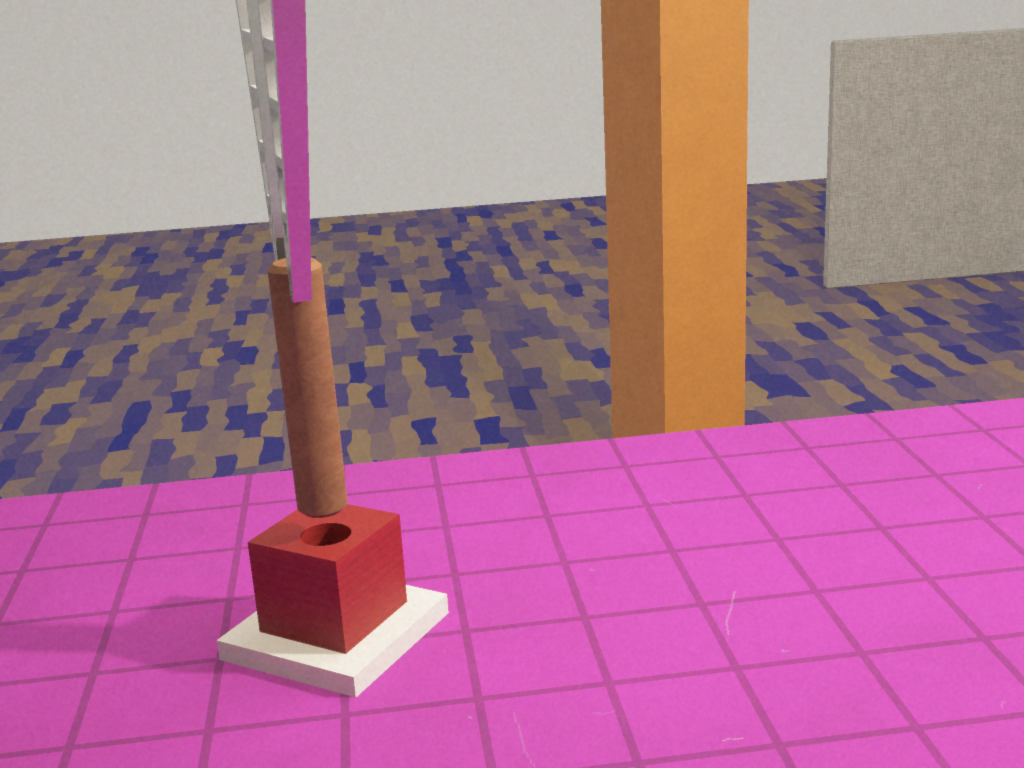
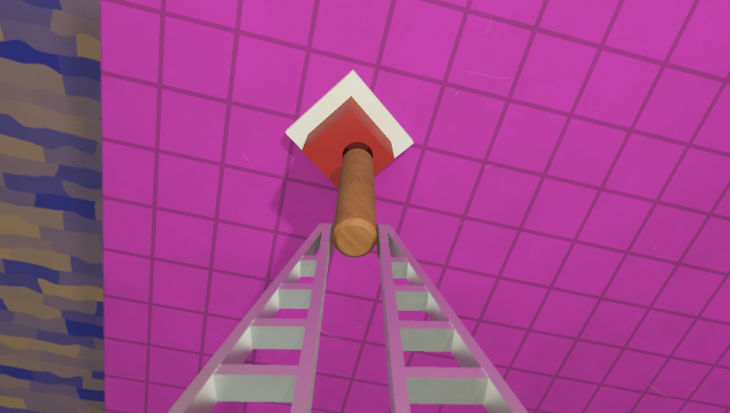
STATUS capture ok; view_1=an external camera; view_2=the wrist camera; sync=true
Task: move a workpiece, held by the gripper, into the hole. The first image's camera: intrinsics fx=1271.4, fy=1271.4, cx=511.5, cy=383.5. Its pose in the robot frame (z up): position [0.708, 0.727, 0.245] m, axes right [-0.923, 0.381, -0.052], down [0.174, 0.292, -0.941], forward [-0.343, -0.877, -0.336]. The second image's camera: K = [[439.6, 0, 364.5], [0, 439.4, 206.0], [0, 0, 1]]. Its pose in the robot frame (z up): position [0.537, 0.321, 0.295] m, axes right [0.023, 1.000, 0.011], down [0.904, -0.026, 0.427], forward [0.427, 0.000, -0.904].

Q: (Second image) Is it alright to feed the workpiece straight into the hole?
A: Yes. It's lined up and straight, so slide it straight in.
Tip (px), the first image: [323, 509]
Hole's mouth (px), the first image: [325, 534]
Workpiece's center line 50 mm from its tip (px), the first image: [307, 377]
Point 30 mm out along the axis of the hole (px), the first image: [317, 457]
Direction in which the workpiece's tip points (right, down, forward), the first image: [0.06, 0.94, 0.33]
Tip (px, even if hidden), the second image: [357, 162]
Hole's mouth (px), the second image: [357, 156]
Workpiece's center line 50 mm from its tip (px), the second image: [356, 197]
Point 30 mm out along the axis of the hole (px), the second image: [357, 174]
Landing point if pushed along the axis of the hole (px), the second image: [357, 156]
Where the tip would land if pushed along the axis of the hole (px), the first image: [325, 534]
